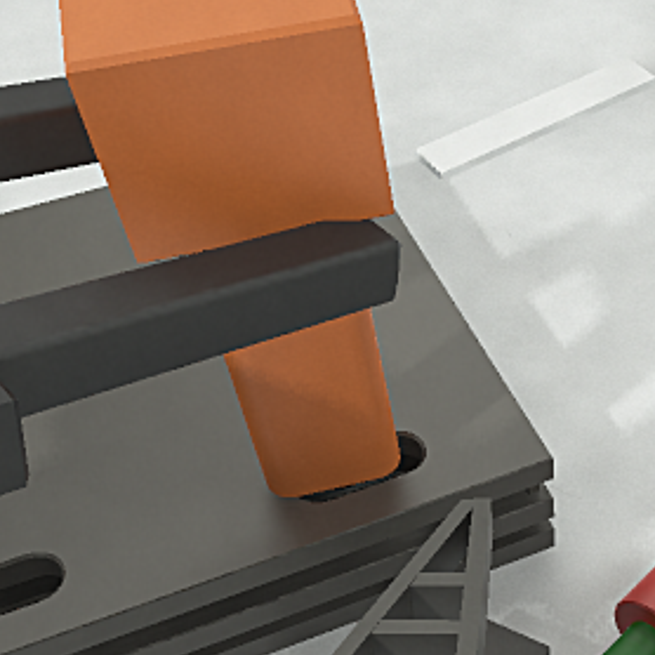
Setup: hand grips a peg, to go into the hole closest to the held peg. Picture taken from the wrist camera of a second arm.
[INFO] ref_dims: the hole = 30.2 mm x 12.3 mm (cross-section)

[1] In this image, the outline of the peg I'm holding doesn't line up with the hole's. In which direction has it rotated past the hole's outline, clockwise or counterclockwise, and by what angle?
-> Clockwise, 10°.
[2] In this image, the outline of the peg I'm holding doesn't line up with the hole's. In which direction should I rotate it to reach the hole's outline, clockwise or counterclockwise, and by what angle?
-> Counterclockwise, 10°.
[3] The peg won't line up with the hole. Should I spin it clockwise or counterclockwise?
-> Spin it 10° counterclockwise.
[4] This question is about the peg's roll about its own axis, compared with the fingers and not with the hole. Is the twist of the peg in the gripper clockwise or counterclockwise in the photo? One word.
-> clockwise
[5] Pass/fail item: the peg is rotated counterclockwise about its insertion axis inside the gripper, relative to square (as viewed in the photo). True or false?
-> False
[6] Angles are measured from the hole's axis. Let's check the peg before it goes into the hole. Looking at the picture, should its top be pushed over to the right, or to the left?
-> Right
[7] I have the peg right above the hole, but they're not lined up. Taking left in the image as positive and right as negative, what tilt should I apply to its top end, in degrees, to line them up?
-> -2°
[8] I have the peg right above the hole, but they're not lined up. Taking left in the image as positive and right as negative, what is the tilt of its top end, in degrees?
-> 2°
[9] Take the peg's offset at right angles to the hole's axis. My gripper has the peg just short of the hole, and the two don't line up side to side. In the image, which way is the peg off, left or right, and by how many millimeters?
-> Left, 5 mm
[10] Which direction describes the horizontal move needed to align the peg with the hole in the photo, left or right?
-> Right
